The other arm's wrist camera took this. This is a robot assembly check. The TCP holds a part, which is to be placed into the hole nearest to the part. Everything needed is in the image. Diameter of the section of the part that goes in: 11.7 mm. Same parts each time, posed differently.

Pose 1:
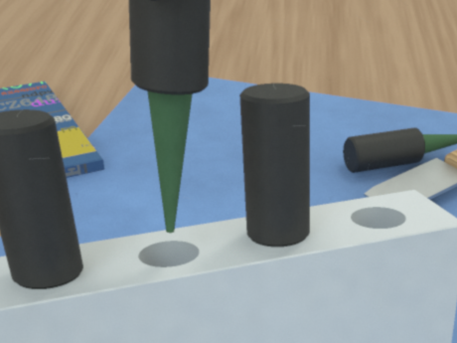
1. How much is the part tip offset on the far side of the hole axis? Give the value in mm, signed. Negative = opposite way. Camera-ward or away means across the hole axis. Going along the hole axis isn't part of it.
-2
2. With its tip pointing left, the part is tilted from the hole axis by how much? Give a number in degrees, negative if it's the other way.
6

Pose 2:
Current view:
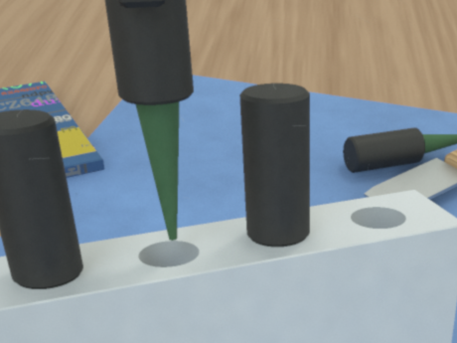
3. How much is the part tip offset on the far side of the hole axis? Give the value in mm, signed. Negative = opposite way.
0
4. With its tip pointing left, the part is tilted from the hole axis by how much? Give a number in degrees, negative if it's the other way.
0
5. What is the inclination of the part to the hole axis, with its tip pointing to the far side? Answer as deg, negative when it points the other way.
0

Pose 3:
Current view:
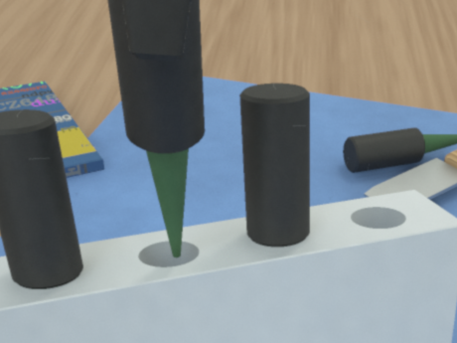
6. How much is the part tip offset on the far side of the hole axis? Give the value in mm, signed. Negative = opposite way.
-3
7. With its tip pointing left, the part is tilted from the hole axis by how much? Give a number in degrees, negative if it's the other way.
1
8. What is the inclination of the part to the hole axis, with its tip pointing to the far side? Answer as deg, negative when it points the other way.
16

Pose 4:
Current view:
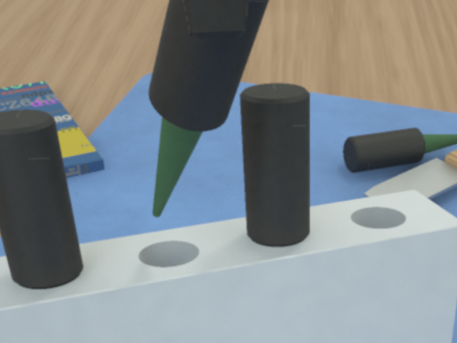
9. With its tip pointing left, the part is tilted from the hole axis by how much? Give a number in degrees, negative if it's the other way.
16
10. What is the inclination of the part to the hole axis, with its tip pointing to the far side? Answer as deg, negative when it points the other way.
28

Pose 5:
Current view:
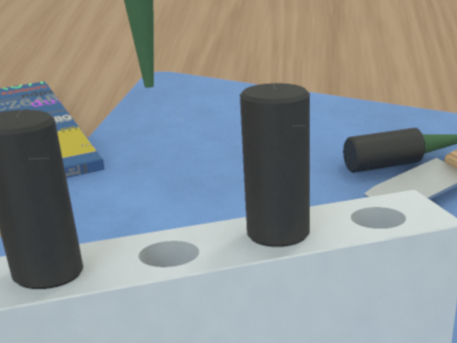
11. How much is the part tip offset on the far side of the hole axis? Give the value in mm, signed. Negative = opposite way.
0
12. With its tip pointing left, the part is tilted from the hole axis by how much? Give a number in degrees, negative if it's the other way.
0
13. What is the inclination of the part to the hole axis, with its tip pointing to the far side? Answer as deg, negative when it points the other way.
0

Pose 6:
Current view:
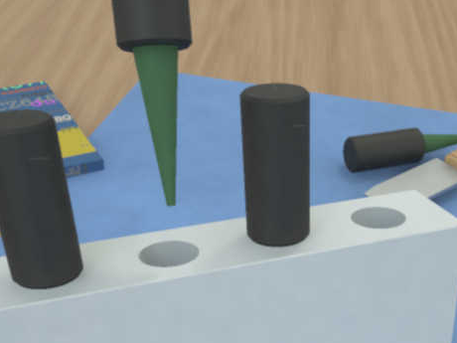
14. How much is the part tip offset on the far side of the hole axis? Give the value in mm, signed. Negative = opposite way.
-6
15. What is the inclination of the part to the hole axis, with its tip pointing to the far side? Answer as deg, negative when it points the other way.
-18

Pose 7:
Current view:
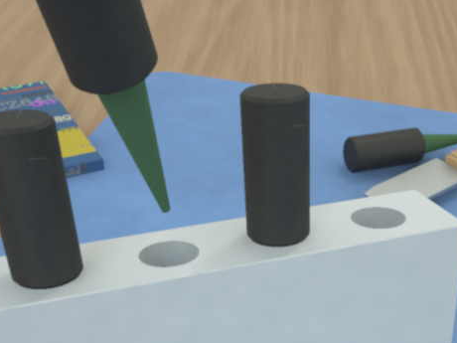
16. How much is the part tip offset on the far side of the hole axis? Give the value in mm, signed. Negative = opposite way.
-17
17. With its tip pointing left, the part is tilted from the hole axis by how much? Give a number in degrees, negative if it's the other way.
-11
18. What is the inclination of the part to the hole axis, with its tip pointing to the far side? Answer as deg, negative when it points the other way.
19

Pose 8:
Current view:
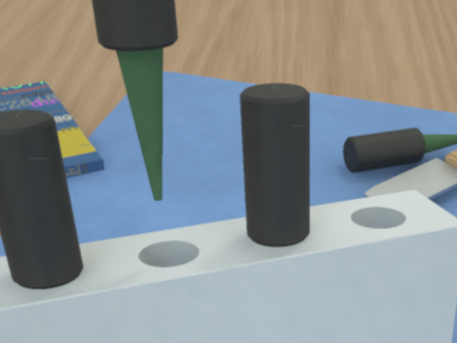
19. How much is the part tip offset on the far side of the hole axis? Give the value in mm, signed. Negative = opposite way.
-3
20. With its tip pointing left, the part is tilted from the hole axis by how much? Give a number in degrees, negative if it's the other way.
0
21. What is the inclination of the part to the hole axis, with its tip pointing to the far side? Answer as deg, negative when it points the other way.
0
